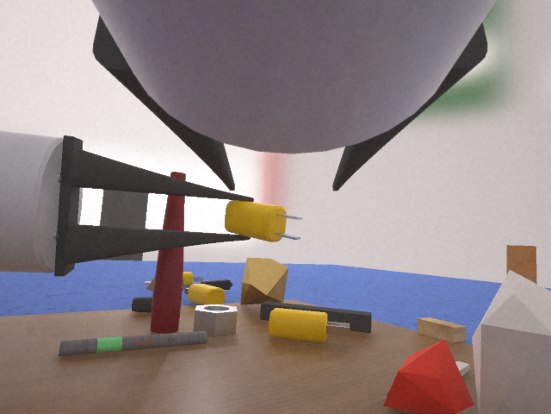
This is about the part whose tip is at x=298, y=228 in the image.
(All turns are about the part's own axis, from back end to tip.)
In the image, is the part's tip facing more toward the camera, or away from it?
Toward
